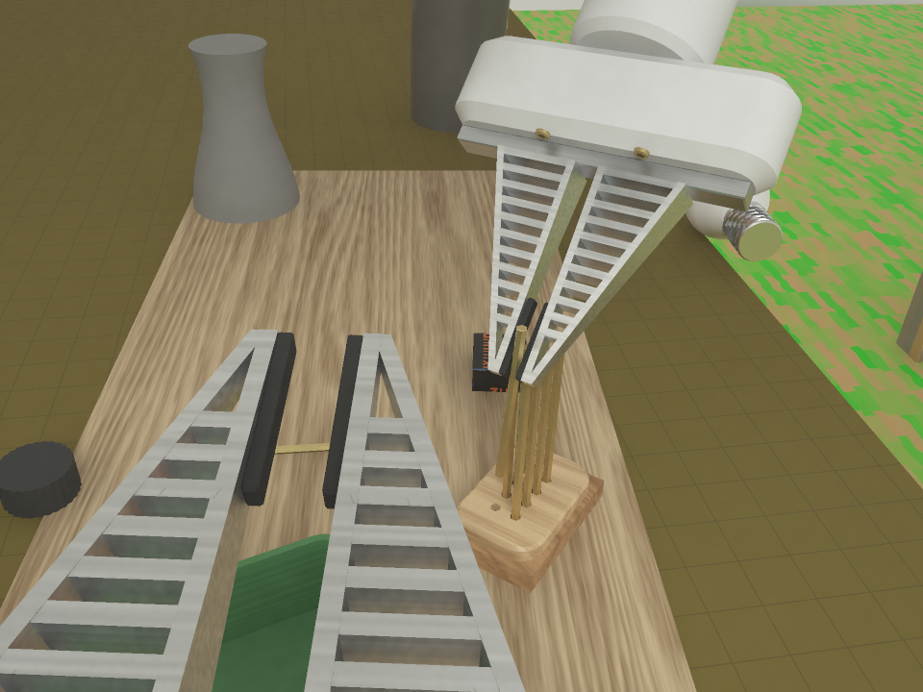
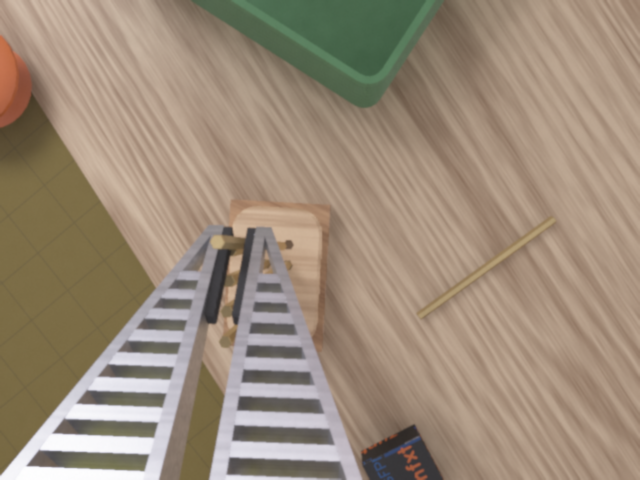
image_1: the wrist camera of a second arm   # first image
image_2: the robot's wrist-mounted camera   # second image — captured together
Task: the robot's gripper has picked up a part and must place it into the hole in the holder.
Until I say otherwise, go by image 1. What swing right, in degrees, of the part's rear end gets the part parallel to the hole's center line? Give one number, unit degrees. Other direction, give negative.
-3

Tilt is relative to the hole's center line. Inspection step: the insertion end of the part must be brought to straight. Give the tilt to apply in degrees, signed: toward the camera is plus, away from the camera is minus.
5°

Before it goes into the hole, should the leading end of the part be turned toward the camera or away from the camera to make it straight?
toward

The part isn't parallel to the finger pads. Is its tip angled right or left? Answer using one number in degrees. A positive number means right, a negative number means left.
-8
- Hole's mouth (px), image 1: (495, 507)
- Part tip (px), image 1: (499, 474)
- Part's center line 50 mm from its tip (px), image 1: (515, 367)
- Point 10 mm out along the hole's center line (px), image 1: (496, 487)
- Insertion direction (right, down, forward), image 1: [-0.02, 0.83, 0.56]
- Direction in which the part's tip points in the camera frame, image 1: [-0.08, 0.77, 0.63]
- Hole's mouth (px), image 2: (288, 244)
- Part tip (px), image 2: (281, 246)
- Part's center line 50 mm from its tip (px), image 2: (239, 243)
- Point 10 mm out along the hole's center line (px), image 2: (285, 245)
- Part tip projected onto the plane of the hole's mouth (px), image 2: (287, 244)
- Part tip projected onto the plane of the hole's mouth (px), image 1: (497, 507)
